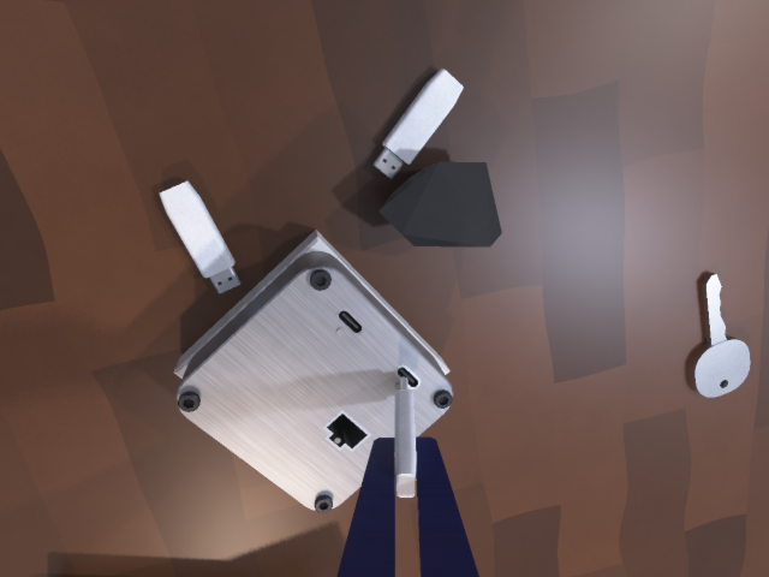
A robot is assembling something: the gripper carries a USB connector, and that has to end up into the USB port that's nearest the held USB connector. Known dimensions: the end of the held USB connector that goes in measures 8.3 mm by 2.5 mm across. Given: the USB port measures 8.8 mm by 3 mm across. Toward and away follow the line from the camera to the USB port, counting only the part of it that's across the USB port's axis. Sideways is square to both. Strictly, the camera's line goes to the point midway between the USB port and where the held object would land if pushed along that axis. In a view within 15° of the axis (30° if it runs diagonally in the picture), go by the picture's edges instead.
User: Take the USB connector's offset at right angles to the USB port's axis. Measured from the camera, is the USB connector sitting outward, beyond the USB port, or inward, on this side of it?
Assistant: Outward
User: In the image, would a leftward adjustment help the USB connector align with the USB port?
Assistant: No
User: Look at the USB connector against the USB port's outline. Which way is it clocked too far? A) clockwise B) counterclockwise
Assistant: A
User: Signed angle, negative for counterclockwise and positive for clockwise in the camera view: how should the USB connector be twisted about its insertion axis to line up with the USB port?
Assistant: -38.6°
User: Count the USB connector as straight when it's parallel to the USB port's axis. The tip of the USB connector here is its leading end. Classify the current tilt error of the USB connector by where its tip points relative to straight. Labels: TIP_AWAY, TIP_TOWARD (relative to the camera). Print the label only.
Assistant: TIP_TOWARD
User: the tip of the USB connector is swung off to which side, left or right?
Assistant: right
